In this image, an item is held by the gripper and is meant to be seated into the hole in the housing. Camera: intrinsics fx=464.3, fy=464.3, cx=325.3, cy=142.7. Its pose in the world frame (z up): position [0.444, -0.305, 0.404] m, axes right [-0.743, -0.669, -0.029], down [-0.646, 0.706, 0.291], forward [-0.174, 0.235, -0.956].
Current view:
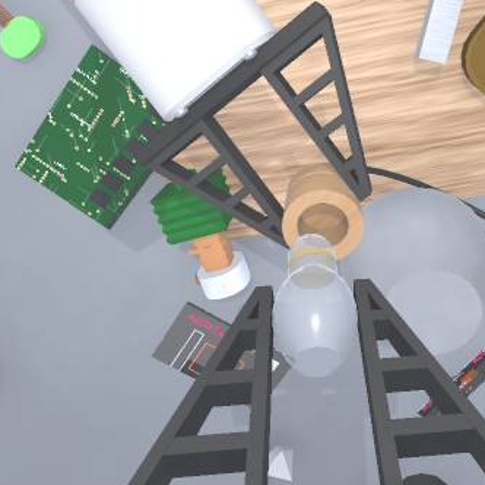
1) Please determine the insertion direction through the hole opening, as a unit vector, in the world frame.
[0.06, -0.01, -1.00]
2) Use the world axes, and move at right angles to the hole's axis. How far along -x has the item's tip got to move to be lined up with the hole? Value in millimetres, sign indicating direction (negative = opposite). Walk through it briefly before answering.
Move right ≈ 4.0 mm, along [-0.75, -0.66, -0.04]
Move to the far side ≈ -3.0 mm, along [-0.66, 0.75, -0.04]
x: 4.0 × -0.75 + -3.0 × -0.66 = -1.0 mm
=> +1.0
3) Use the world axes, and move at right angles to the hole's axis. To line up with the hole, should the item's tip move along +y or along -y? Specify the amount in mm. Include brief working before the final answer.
Move right ≈ 4.0 mm, along [-0.75, -0.66, -0.04]
Move to the far side ≈ -3.0 mm, along [-0.66, 0.75, -0.04]
y: 4.0 × -0.66 + -3.0 × 0.75 = -4.9 mm
=> -y, 4.9 mm
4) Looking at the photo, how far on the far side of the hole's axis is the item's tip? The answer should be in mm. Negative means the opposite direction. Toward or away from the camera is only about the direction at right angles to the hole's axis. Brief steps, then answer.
Tip at [311, 247], hole at [322, 227]
Gap along the axis ≈ 8.3 mm
Pushed straight in, it lands at [311, 234]
Its miss has a component of 7.4 px to the far side
Scale that way ≈ 2.45 px/mm
Offset = 7.4 / 2.45 = 3.0 mm
=> +3.0
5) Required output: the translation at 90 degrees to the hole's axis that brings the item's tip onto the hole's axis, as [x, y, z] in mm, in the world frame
[-1.0, -4.9, 0.0]
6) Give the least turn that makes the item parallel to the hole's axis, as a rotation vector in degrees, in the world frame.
[6, 9, 0]
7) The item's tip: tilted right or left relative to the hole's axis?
left
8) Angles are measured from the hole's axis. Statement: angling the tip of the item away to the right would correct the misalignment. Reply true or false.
true
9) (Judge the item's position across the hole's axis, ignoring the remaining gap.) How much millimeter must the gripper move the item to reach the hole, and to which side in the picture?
4.0 mm to the right
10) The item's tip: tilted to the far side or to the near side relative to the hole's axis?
near side
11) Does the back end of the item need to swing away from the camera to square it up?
No
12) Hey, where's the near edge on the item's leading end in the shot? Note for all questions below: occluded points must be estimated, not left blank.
[311, 233]
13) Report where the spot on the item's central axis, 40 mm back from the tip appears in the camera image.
[316, 349]
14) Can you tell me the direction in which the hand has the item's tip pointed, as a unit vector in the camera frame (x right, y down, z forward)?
[-0.06, -0.50, 0.87]
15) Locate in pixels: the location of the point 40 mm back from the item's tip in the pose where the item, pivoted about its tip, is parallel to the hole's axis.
[308, 330]
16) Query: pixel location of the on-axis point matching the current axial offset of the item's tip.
[323, 239]
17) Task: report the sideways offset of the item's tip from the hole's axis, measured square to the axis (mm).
5.0 mm
